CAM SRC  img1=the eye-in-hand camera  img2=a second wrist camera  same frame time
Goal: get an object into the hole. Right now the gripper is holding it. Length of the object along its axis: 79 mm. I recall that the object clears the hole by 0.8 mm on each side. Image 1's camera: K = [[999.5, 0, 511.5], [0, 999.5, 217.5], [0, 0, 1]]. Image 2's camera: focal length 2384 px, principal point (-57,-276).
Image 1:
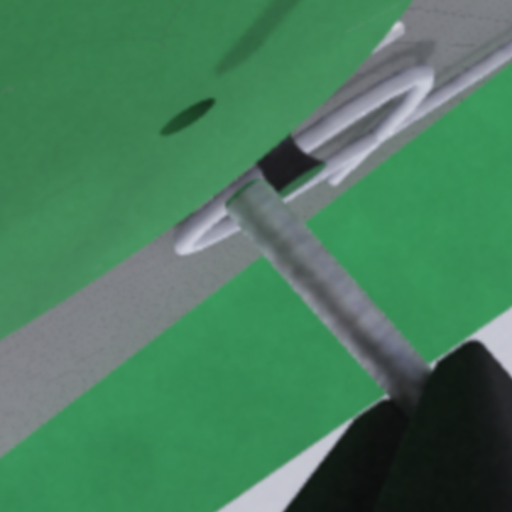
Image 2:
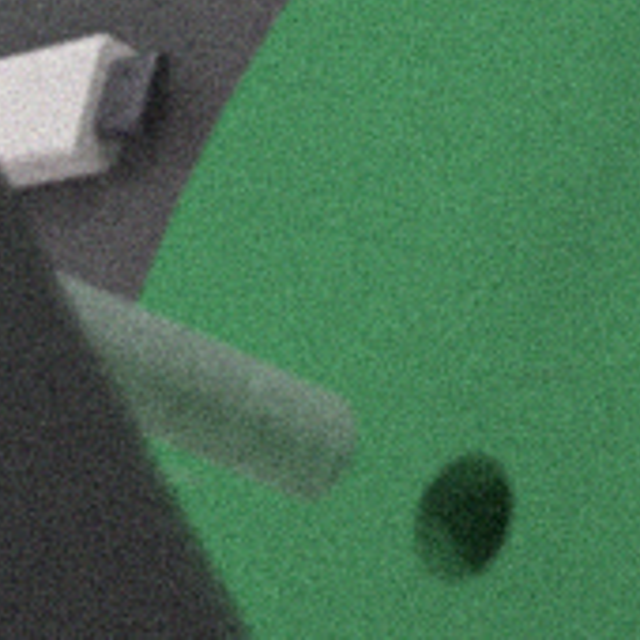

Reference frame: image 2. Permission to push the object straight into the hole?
Not yet. Swing the object's tail end 3° toward the top of the picture and 4° to the near side, pivoting on its leading end. Then guide it straight in.
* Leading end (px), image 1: (241,191)
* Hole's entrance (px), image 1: (187,117)
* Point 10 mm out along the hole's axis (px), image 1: (238,185)
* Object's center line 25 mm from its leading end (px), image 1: (381,349)
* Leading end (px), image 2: (328,451)
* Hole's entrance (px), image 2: (462,517)
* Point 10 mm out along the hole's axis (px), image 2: (337,454)
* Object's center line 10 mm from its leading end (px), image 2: (184,389)
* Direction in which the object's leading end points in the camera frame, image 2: [0.83, 0.44, 0.34]
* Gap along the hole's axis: 10.8 mm
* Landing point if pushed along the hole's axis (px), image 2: (463,520)
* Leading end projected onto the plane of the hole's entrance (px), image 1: (187,117)
